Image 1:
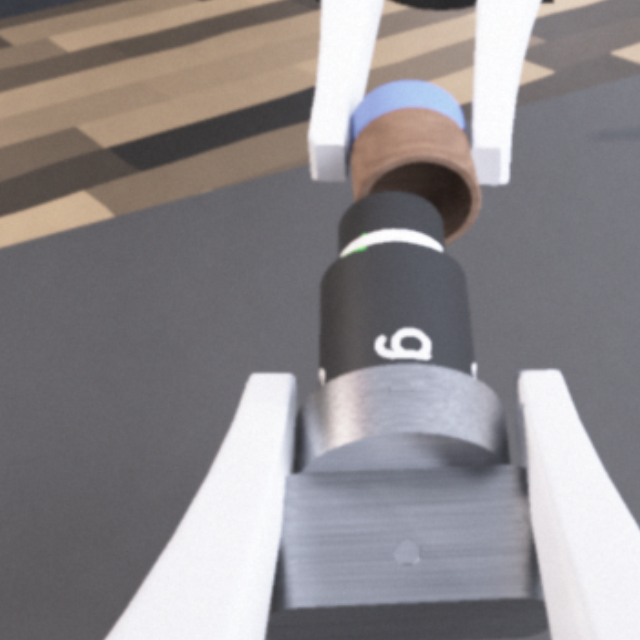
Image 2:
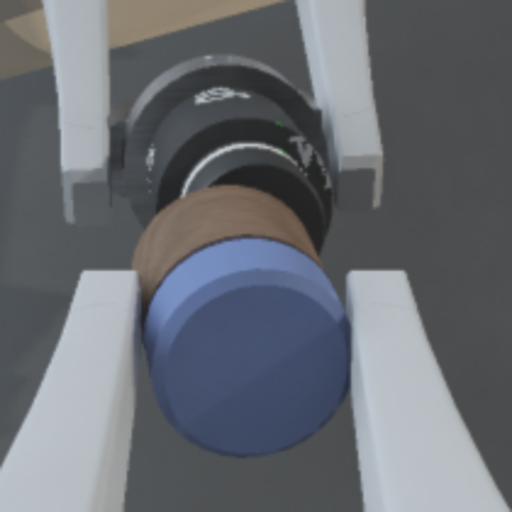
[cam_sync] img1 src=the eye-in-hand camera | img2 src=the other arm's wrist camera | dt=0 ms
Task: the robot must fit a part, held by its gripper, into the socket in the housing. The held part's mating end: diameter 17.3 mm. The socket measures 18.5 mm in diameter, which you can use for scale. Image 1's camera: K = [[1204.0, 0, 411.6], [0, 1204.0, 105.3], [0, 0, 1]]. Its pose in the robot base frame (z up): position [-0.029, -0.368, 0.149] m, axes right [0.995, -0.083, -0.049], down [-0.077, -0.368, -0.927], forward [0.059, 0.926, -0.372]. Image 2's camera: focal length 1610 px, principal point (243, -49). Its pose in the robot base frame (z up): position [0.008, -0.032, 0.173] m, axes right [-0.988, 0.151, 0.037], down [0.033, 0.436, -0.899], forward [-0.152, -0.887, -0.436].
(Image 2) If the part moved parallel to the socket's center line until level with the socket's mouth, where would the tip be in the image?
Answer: (266, 253)
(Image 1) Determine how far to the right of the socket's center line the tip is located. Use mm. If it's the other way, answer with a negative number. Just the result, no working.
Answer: -5.1
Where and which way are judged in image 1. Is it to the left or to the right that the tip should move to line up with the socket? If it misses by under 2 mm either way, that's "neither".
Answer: right
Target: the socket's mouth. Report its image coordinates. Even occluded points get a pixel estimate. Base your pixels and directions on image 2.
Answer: (222, 270)
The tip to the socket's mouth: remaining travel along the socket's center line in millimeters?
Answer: 6.7 mm
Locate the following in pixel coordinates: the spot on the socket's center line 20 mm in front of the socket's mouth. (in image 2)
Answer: (199, 203)
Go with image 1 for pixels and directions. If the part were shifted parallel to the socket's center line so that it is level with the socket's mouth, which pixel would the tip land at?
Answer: (387, 199)
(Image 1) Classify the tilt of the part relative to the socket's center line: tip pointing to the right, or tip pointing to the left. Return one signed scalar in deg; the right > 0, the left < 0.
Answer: 4
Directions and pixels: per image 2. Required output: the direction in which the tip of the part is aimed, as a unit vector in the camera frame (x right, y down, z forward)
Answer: [0.11, 0.07, -0.99]
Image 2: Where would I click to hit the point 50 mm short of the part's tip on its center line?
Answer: (218, 149)
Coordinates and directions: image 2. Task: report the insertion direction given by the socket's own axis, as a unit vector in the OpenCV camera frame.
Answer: [0.16, 0.24, -0.96]
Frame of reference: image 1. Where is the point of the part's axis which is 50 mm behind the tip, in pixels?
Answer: (404, 505)
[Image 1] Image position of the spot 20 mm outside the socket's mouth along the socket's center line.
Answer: (431, 284)
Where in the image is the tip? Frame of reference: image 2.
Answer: (257, 230)
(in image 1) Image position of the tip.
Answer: (390, 225)
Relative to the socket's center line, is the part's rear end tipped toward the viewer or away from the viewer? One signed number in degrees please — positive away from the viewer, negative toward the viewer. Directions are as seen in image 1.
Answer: 10
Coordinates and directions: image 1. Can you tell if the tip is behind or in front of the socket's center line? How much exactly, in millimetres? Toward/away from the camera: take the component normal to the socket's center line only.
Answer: in front, 2.1 mm
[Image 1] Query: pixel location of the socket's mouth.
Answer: (418, 205)
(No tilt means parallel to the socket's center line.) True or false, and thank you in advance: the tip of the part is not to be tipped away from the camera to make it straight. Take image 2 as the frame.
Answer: False
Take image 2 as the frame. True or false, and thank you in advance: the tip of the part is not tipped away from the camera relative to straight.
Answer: True
